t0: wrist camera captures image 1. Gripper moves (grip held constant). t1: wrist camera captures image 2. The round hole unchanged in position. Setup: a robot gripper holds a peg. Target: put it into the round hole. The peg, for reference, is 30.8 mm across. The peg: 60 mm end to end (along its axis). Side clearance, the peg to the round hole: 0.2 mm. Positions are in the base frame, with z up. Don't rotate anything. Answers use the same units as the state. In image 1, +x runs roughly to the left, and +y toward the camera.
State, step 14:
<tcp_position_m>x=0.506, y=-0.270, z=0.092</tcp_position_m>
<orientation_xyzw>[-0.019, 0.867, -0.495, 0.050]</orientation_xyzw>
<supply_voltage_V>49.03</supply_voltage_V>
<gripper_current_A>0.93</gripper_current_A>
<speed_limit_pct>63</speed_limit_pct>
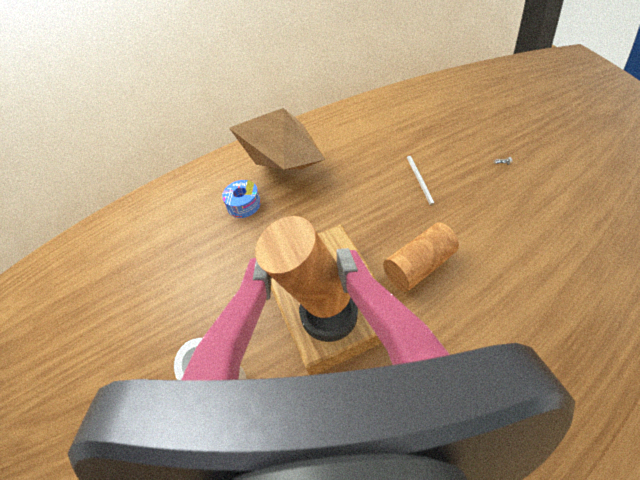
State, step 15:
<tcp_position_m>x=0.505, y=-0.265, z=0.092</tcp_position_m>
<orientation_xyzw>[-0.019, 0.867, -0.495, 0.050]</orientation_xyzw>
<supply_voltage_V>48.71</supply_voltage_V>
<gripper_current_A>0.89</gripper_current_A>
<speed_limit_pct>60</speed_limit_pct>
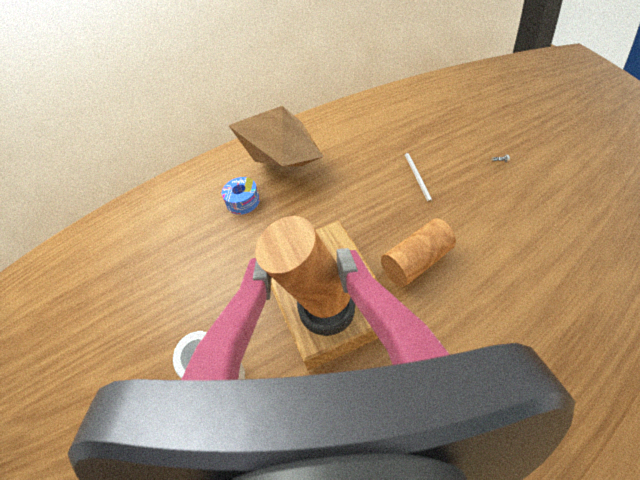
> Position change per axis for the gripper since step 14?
x=-0.001, y=0.005, z=0.000

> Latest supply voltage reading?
48.71 V
